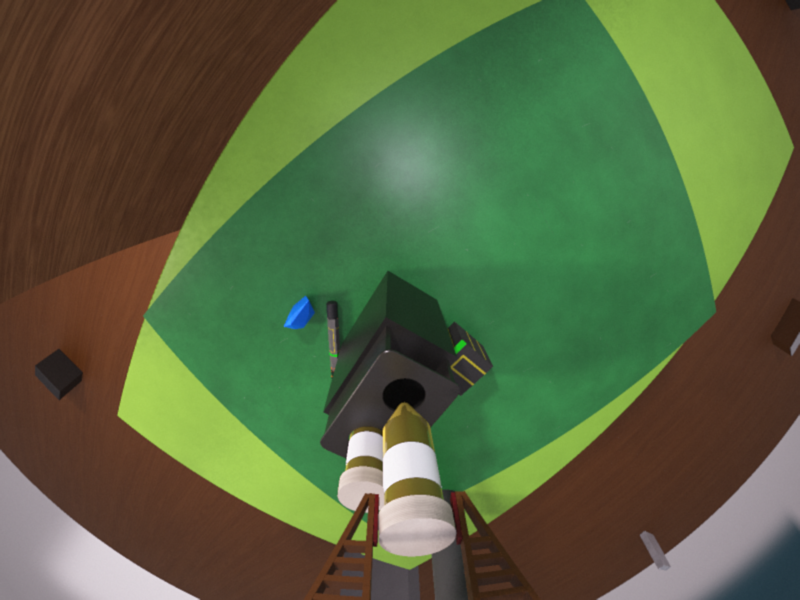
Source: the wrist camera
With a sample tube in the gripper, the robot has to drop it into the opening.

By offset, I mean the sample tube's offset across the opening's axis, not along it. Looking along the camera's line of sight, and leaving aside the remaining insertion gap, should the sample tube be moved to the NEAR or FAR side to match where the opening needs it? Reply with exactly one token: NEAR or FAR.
FAR
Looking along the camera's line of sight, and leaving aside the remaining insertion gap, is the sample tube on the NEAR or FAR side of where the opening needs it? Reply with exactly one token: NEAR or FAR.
NEAR
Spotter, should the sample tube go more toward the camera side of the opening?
No
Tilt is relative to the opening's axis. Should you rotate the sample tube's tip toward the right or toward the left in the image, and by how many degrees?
Toward the right, 2°
